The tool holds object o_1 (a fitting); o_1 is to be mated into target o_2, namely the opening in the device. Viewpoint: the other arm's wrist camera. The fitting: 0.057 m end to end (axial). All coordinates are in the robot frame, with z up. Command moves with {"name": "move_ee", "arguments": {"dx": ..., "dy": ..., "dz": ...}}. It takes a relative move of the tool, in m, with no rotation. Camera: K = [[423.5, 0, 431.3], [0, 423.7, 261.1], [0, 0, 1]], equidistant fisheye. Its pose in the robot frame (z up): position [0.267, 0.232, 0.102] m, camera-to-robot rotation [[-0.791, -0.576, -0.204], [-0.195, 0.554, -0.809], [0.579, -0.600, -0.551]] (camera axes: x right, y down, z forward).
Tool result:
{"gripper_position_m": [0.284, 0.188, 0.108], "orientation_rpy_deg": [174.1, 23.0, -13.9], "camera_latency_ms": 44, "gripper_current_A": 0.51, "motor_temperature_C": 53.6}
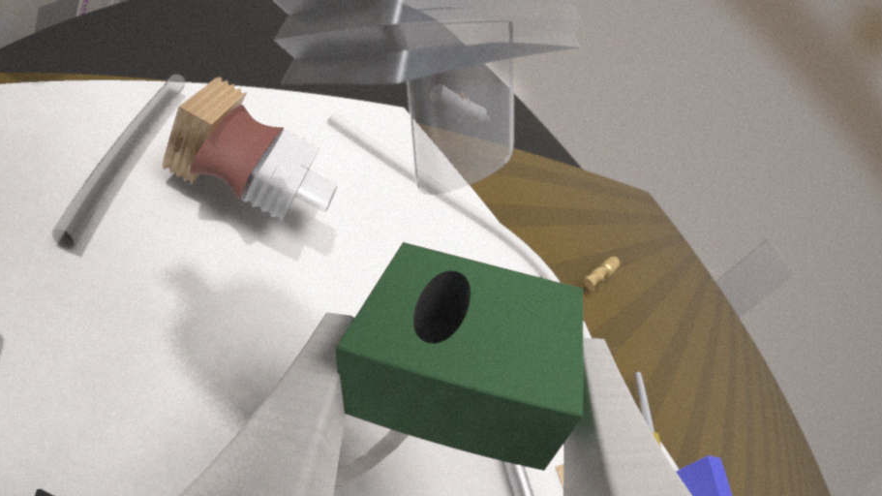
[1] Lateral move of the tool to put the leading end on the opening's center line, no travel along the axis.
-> {"name": "move_ee", "arguments": {"dx": 0.001, "dy": -0.010, "dz": 0.000}}

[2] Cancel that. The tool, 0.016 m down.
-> {"name": "move_ee", "arguments": {"dx": 0.000, "dy": 0.000, "dz": -0.016}}
